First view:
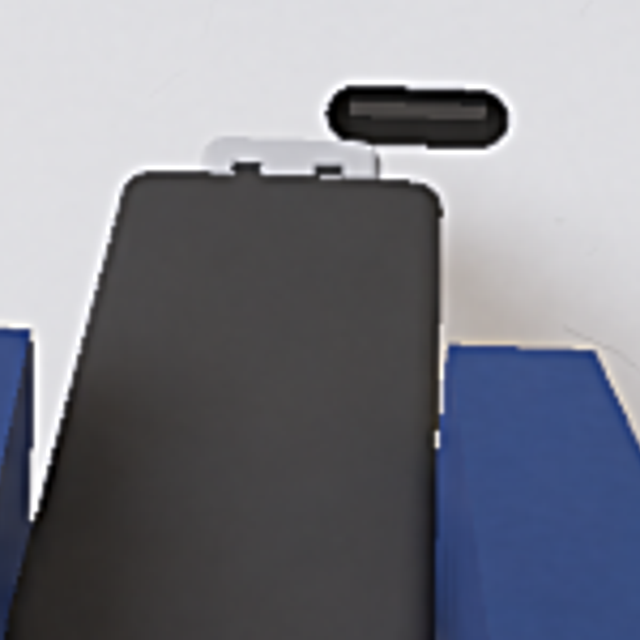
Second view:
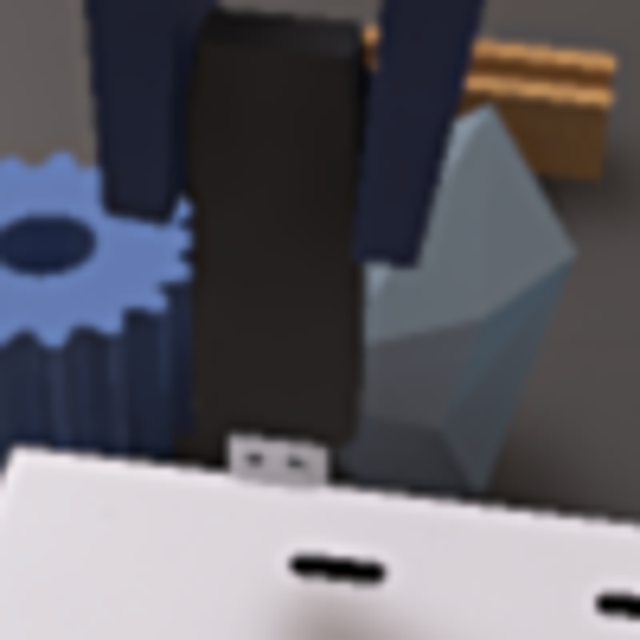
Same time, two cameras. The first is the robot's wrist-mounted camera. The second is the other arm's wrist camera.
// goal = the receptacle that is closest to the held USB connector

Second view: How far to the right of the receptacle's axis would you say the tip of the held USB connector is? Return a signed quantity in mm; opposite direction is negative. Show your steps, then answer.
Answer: Tip at (278, 478), receptacle at (337, 569)
Gap along the axis ≈ 8.8 mm
Pushed straight in, it lands at (277, 550)
Its miss has a component of 60.3 px to the left
Scale that way ≈ 11.17 px/mm
Offset = 60.3 / 11.17 = 5.4 mm
Final answer: -5.4
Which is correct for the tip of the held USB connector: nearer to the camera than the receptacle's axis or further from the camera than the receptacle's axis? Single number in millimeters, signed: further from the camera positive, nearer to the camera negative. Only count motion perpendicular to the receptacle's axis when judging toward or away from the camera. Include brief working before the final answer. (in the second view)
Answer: The second view: tip at (278, 478), receptacle at (337, 569)
The first view: tip at (291, 161), receptacle at (417, 117)
Let g be the gap along the axis, d the offset away from the second view's camera, and s the offset to the right in the second view
s ≈ -5.4 mm
In the second view it looks 7.7 mm out along the axis: 0.71 g + 0.71 d + 0.01 s = 7.7
In the first view it looks 2.3 mm out along the axis: 0.4 g - 0.91 d - 0.15 s = 2.3
Solving: g = 8.7 mm, d = 2.2 mm
Final answer: 2.2
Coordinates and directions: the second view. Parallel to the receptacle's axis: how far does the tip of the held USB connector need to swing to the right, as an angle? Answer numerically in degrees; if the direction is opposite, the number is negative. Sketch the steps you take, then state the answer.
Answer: Tip at (278, 478)
30 mm back along its center line: (279, 202)
If it were straight, that would be at (281, 197)
The difference has a component of 1.8 px to the left
At about 12.82 px/mm, that's 1.8 / 12.82 = 0.1 mm
Its tail end leans asin(0.1 / 30) = 0° that way
Final answer: 0
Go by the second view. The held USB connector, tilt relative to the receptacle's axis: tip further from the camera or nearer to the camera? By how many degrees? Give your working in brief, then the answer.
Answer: Tip at (278, 478)
30 mm back along its center line: (279, 202)
If it were straight, that would be at (281, 197)
The difference has a component of 5.1 px nearer to the camera
At about 7.41 px/mm, that's 5.1 / 7.41 = 0.7 mm
Its tail end leans asin(0.7 / 30) = 1° that way, so its tip points further from the camera
Final answer: further, 1°
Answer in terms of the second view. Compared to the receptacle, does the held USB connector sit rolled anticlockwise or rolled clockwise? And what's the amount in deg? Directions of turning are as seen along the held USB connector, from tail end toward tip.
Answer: 0°
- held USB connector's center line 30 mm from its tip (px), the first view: (240, 528)
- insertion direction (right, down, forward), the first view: [0.08, -0.32, 0.94]
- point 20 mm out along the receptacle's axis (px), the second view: (343, 398)
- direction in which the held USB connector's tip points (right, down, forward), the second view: [-0.03, 0.71, 0.71]
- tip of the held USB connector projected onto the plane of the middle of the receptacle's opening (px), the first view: (302, 87)
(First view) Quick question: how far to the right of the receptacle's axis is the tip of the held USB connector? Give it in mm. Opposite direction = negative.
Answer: -5.7
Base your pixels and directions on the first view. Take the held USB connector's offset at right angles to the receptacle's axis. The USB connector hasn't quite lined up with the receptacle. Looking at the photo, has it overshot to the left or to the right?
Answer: It has overshot to the left.
